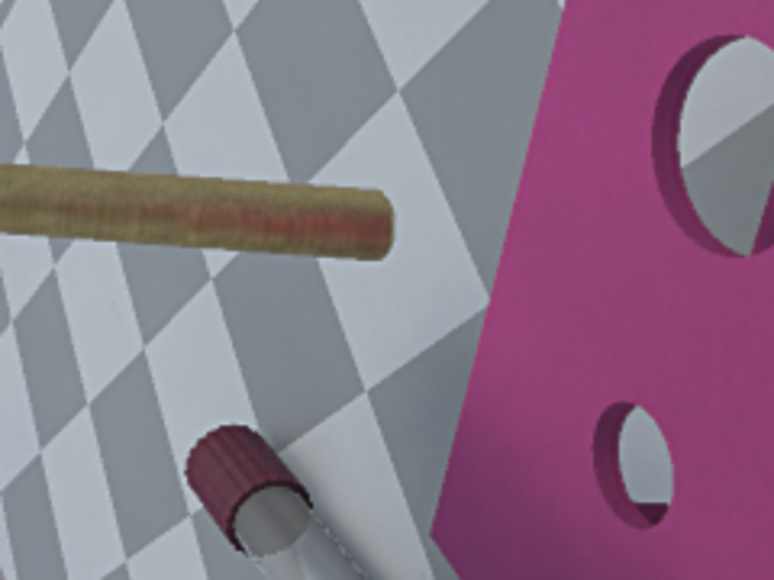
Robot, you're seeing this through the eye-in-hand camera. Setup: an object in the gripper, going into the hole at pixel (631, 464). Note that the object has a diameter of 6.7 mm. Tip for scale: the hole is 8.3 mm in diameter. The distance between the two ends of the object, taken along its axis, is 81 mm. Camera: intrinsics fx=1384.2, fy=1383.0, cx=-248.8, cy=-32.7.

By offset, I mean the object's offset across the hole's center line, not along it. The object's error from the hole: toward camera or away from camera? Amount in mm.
Away from camera, 29.5 mm.
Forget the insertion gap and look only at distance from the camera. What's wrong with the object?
Too far from the camera.
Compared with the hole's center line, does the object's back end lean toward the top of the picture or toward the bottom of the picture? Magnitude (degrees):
Up, 1°
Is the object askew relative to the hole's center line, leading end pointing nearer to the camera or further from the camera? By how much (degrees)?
Nearer, 5°
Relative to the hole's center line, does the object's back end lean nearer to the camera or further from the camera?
Further
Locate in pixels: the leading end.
x=384, y=225
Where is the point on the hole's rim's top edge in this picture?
x=625, y=401
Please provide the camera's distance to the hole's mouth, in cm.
11.8 cm
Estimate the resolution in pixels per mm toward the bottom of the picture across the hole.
15.3
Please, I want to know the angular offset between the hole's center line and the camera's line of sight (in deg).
56°
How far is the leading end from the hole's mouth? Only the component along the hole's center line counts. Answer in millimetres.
1.8 mm
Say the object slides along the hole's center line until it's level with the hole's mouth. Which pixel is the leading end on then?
x=403, y=226
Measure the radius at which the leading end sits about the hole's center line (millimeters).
34.2 mm
